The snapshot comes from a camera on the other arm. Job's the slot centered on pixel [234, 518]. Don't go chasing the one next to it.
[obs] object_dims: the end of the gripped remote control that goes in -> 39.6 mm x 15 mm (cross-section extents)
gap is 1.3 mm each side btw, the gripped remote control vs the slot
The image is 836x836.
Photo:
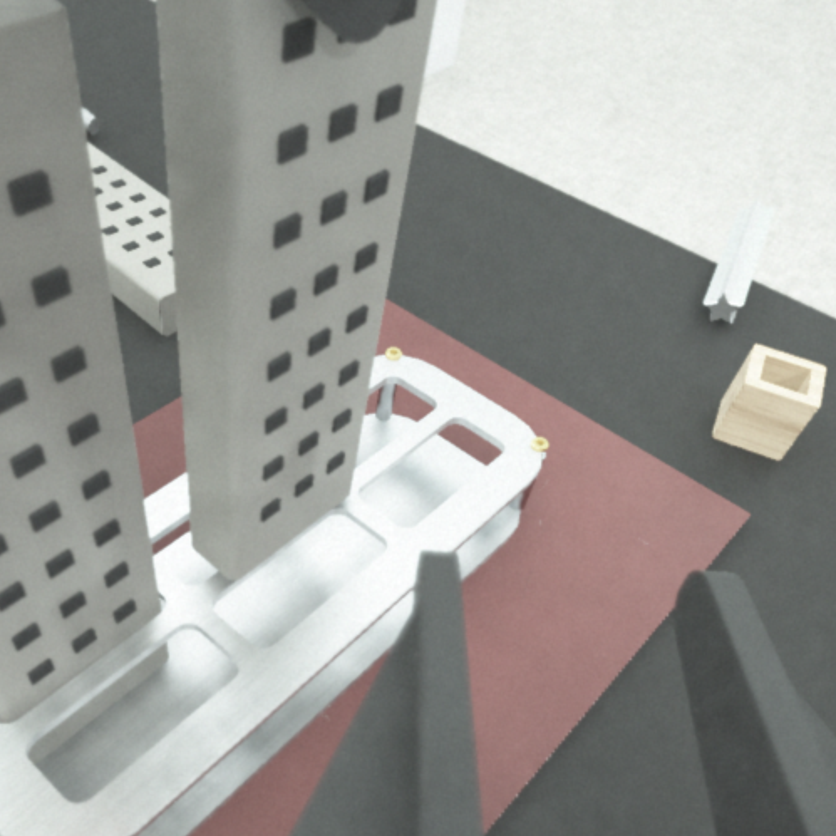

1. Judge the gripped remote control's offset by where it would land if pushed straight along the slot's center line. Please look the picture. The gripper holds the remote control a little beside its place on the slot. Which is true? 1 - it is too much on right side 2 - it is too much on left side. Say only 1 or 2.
1

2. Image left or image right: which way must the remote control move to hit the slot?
Image left

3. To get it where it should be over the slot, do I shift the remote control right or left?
left

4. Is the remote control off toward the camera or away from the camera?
toward the camera

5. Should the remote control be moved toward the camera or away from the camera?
away from the camera
